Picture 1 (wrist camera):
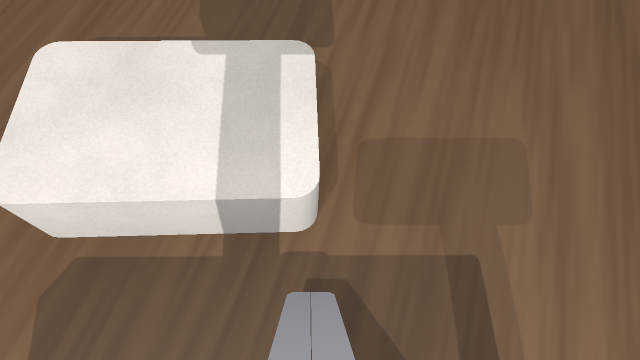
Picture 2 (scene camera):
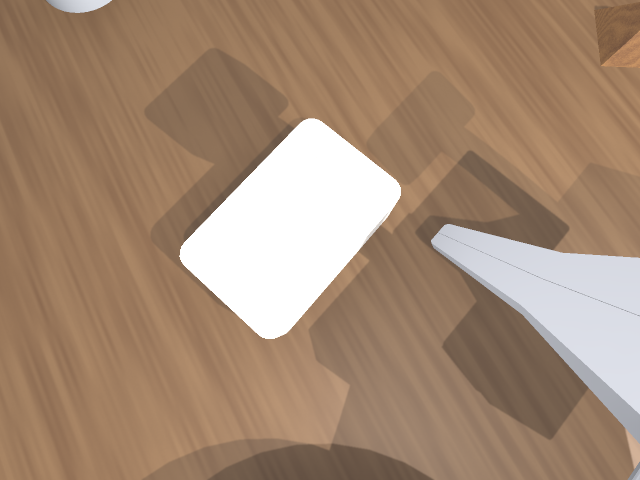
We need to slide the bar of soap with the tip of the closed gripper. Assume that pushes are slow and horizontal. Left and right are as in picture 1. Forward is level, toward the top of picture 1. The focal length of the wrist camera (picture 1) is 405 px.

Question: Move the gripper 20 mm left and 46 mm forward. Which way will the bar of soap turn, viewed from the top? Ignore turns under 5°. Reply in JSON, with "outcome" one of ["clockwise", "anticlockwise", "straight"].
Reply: {"outcome": "anticlockwise"}

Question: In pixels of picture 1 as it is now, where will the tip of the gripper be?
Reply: (251, 150)

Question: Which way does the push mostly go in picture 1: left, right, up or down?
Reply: up

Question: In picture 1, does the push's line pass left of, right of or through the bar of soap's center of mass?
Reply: Right of it

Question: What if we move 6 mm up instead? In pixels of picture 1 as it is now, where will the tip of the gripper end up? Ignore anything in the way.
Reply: (312, 291)
